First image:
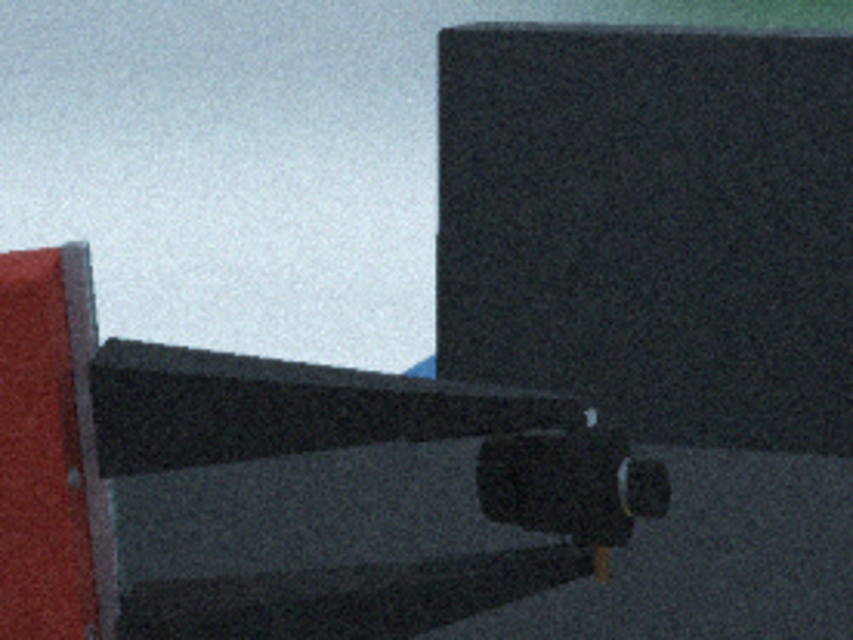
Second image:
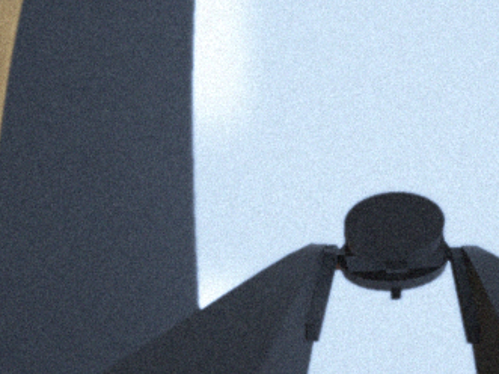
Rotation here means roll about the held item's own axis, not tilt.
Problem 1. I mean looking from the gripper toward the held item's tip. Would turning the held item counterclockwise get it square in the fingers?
no

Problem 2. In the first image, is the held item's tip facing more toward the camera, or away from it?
toward

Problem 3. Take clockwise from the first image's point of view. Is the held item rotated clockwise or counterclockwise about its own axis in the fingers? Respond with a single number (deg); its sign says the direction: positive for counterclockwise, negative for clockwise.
-4
